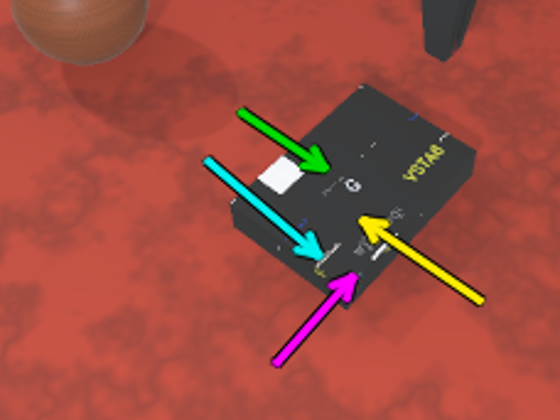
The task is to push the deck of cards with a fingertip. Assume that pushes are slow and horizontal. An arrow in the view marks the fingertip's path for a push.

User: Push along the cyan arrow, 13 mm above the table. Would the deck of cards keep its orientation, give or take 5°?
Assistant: No.
